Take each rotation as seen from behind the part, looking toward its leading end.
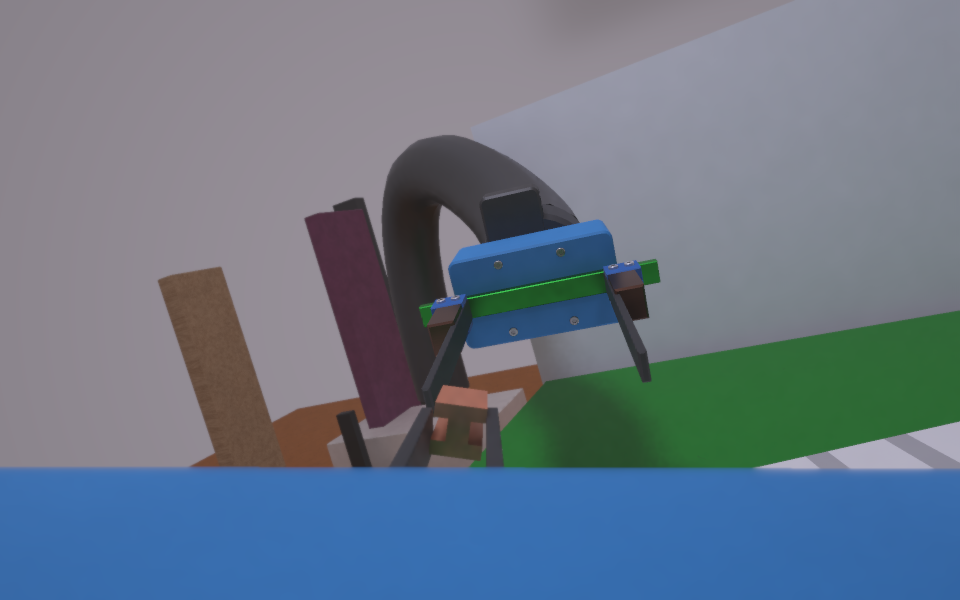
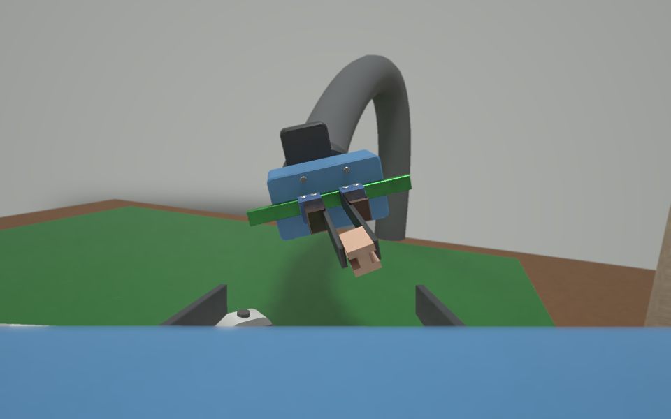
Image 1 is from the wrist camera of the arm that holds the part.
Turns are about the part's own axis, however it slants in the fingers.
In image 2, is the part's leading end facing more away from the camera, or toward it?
Toward

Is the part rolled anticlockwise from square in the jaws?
No
